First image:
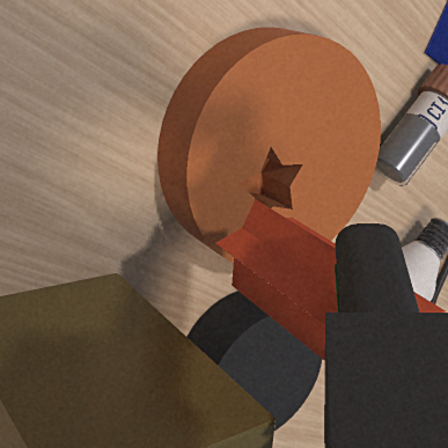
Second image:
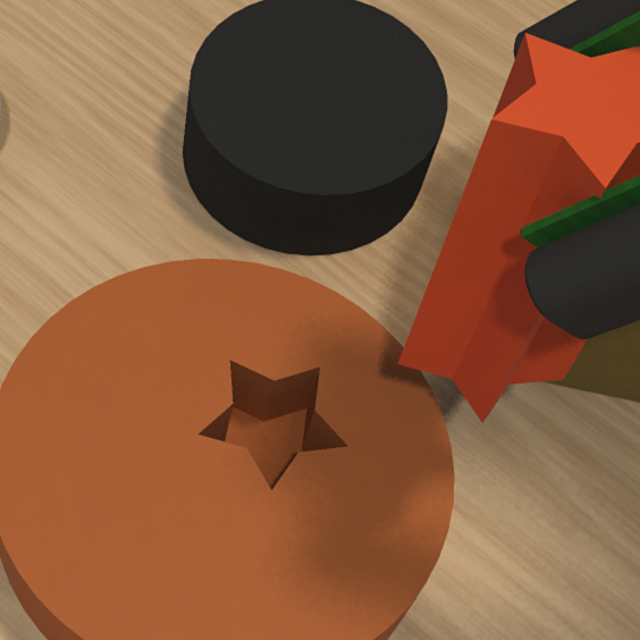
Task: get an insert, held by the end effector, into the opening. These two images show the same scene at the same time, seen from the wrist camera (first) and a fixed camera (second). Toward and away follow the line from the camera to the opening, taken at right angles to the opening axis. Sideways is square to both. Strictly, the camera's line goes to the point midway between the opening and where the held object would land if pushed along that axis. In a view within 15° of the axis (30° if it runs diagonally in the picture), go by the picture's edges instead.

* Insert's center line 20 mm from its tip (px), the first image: (303, 276)
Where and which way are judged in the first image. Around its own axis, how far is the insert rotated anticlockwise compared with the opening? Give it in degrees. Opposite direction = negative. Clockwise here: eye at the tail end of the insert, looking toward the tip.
-1
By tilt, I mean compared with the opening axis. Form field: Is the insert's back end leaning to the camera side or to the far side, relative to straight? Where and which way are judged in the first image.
The back end leans 2° to the far side.
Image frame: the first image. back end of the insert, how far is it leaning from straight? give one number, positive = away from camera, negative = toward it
+2°
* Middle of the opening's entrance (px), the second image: (273, 418)
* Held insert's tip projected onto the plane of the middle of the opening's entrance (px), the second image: (434, 434)
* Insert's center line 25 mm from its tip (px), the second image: (527, 248)
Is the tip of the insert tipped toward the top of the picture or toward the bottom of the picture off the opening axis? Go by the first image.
Up
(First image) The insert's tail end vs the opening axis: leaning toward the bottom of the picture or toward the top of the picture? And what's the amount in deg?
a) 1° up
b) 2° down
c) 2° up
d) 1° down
b
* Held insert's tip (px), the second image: (479, 349)
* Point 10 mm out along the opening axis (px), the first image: (292, 195)
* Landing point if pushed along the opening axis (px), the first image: (198, 207)
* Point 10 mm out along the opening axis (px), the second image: (281, 391)
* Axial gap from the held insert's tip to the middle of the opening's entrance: 28.8 mm
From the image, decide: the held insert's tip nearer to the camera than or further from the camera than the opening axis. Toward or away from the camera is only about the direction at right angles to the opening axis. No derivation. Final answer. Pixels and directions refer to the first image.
Nearer
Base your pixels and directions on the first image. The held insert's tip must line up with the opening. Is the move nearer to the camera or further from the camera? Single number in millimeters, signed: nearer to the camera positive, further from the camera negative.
-20.8
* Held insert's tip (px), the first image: (255, 242)
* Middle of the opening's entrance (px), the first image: (272, 185)
